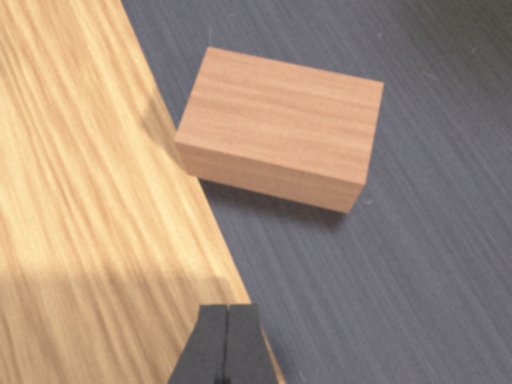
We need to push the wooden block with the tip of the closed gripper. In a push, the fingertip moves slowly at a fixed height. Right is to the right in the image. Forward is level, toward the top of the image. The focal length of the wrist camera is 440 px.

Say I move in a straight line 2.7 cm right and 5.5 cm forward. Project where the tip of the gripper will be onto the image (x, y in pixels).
(310, 149)

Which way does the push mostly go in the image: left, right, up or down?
up

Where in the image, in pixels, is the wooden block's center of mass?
(279, 131)

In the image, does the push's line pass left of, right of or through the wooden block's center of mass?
Right of it

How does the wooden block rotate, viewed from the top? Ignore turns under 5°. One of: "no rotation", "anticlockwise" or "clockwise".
anticlockwise

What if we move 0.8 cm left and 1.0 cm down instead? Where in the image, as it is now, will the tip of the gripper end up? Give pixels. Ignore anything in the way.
(206, 315)

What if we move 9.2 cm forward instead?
(234, 63)
